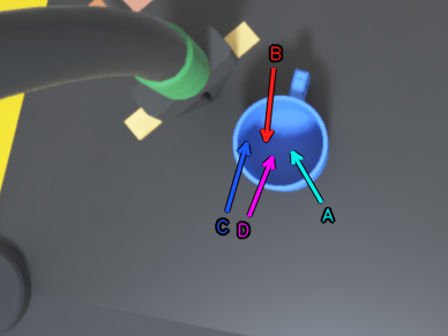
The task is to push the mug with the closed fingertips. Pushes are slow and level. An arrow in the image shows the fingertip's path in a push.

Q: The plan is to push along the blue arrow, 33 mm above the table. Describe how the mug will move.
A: It slides, and turns clockwise by about 25° (seen from above).

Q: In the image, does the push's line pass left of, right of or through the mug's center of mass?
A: Left of it

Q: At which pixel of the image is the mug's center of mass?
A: (285, 140)

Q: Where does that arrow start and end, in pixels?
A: From (227, 210) to (246, 143)
